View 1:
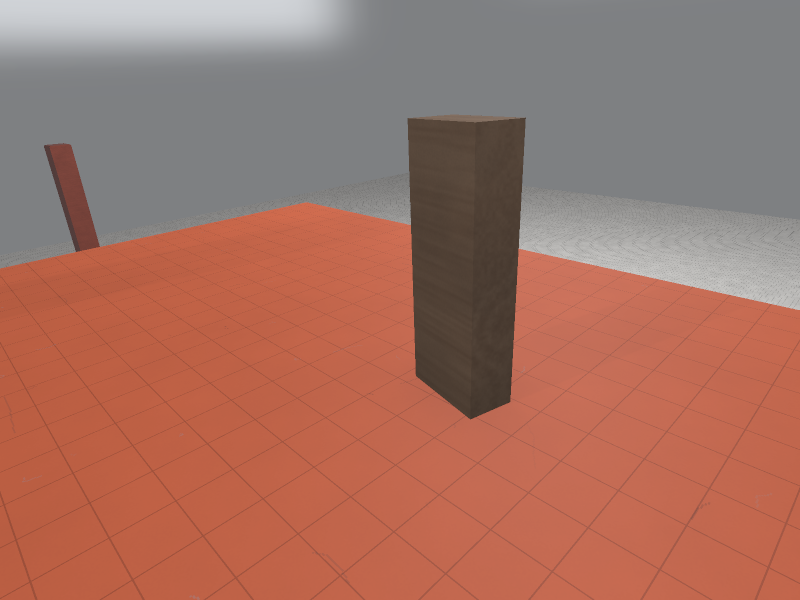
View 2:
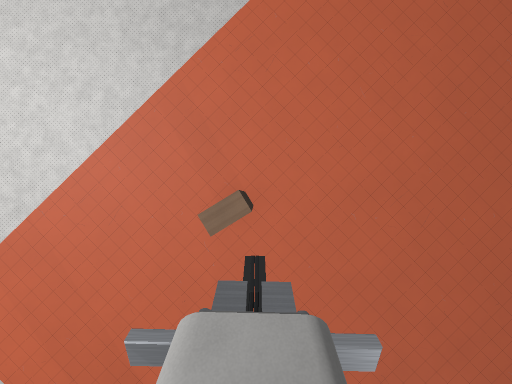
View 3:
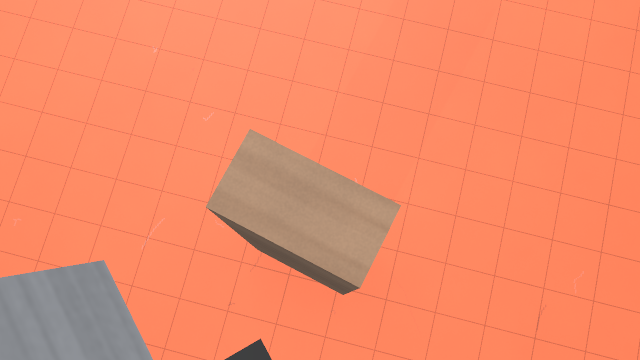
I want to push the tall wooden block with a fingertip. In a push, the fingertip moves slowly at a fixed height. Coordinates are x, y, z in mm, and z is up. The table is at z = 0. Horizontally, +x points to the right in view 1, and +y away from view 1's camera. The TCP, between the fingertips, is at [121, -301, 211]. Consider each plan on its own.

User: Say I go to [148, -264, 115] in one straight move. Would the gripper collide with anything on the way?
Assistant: Yes.

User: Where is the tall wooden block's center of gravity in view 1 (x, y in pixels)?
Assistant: [461, 267]

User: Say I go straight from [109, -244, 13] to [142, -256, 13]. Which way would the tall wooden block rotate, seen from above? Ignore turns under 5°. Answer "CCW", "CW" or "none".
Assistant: CW
